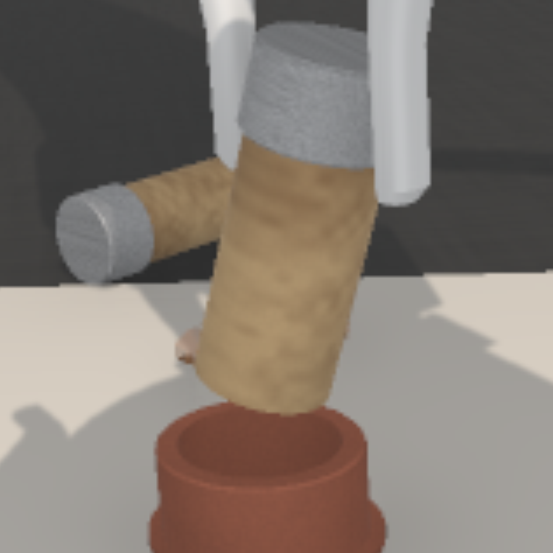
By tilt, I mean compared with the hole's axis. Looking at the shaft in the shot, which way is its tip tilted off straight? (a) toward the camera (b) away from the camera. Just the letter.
b

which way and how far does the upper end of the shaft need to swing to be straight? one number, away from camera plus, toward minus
+6°

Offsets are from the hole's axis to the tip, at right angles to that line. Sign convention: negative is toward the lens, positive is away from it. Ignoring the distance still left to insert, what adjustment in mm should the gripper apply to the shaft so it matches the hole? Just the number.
3

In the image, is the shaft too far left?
No

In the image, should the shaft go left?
Yes

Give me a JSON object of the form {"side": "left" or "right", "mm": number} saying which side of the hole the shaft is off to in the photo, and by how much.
{"side": "right", "mm": 1}

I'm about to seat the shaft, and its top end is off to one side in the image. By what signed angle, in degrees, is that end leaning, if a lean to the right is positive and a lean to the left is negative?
15°

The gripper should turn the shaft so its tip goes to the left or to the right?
So the tip goes to the right.
